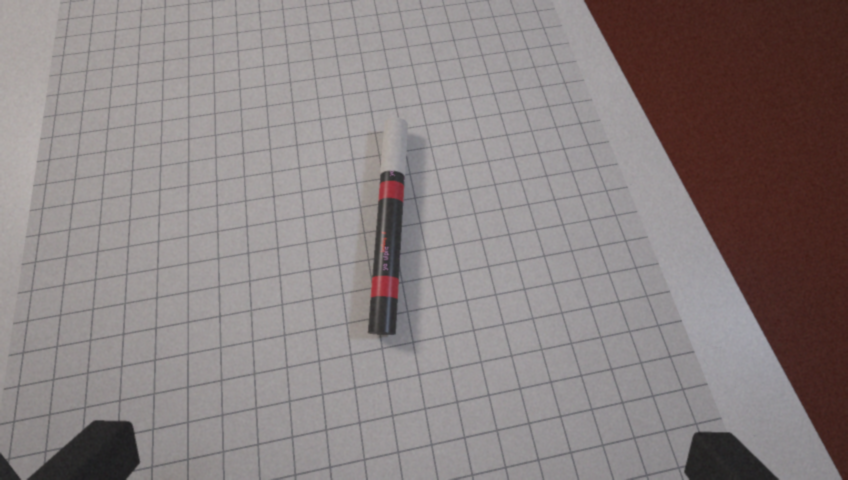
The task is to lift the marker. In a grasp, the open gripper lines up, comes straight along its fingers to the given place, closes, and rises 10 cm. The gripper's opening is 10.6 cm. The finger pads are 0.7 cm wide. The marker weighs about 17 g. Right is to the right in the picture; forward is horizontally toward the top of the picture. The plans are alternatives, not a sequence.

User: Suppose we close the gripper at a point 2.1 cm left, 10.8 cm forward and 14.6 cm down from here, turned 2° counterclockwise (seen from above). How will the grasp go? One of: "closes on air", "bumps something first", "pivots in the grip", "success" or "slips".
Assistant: success

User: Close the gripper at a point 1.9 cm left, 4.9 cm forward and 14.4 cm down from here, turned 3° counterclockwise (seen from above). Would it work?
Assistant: Yes.

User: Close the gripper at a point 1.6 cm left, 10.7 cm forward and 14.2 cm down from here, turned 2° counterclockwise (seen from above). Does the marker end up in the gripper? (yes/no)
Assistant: yes

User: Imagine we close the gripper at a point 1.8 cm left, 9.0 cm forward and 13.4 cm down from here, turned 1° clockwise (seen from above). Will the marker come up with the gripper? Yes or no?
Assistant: No

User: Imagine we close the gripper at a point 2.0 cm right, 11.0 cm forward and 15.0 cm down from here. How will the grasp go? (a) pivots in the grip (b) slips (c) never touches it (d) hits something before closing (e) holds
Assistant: d

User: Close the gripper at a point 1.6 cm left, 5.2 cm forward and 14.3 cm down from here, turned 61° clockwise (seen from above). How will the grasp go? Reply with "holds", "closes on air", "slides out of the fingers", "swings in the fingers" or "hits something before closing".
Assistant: slides out of the fingers

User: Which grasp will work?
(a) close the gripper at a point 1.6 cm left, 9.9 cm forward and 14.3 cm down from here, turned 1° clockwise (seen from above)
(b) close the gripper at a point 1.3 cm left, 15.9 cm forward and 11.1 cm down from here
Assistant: (a)

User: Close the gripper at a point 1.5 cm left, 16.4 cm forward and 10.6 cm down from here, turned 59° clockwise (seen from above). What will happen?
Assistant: The fingers miss it, and close on air.
